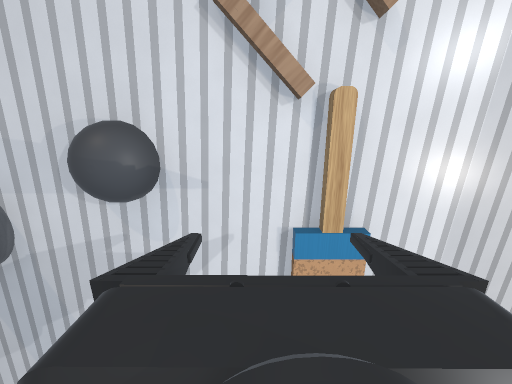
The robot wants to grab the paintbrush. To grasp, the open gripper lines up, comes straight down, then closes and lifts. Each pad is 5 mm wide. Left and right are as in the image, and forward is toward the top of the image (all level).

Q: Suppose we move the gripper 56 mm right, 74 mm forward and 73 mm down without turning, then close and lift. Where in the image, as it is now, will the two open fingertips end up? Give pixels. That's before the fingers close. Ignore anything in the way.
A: (287, 111) and (394, 111)

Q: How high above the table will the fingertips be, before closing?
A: 5 mm

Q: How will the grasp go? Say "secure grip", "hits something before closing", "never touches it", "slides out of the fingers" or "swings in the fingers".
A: secure grip
